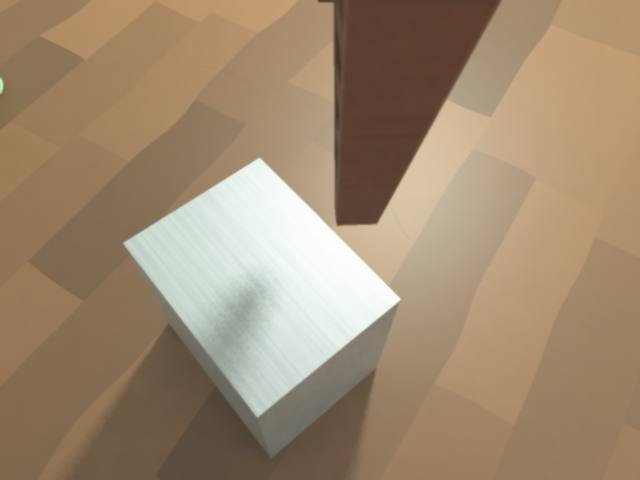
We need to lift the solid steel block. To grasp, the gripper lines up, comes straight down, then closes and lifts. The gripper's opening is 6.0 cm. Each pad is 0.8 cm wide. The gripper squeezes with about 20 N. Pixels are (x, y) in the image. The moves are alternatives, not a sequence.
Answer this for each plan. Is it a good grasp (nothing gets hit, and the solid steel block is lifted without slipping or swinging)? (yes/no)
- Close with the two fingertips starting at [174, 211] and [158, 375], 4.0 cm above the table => no
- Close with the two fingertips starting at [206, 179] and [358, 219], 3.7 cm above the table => no
